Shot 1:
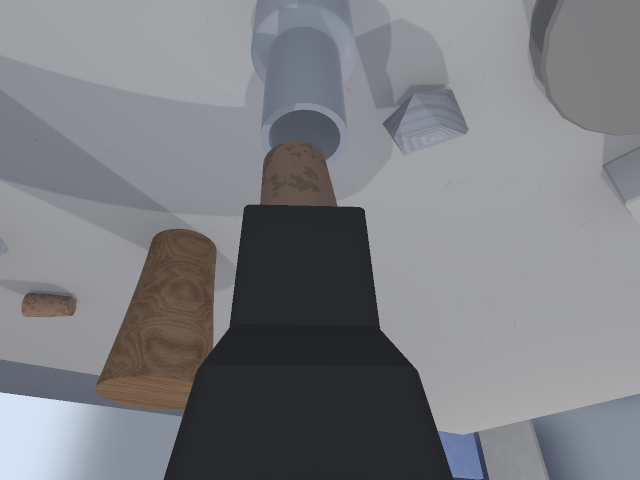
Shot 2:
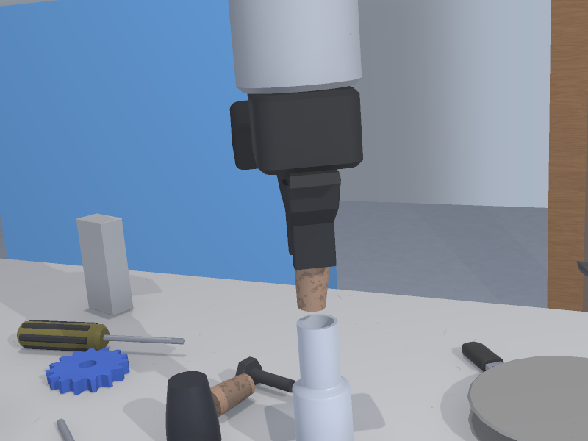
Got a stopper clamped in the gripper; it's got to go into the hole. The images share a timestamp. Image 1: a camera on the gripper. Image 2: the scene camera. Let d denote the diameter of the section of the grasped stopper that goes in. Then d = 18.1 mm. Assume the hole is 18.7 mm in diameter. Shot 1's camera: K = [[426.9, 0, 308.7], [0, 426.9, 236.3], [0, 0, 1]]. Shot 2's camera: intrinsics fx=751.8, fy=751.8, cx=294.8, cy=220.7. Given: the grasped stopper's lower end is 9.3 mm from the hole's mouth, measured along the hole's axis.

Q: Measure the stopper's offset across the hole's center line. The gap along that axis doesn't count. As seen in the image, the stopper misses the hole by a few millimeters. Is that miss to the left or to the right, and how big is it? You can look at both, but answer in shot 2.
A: To the left, 2 mm
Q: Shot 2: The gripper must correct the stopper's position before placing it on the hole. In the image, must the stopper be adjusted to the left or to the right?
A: To the right
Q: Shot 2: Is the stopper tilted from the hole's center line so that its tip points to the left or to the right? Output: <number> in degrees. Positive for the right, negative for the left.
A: -4
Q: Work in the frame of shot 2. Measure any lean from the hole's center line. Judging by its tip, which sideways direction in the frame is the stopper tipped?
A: Left
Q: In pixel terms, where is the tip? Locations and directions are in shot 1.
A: (294, 164)
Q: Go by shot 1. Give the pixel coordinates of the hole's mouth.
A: (304, 139)
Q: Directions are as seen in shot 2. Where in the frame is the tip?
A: (311, 306)
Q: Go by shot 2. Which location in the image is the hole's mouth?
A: (317, 321)
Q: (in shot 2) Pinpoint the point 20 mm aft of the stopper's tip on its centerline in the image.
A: (311, 271)
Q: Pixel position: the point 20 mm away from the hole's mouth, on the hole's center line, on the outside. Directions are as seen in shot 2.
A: (314, 287)
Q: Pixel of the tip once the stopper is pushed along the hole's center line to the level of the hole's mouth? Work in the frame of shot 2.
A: (312, 322)
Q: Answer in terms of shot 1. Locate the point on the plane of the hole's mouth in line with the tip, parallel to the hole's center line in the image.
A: (294, 139)
